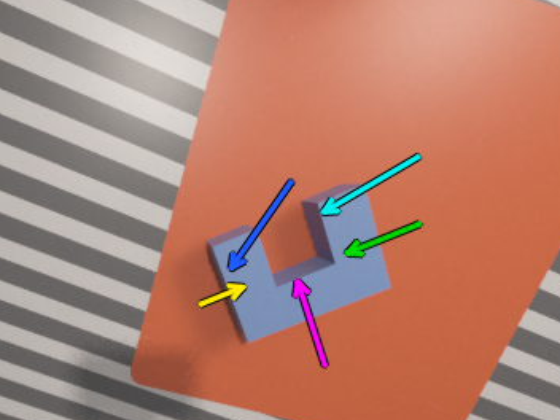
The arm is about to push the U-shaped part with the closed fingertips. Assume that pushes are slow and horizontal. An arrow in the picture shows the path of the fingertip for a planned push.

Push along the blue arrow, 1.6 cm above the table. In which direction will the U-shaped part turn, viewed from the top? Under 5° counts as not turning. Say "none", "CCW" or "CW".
CCW
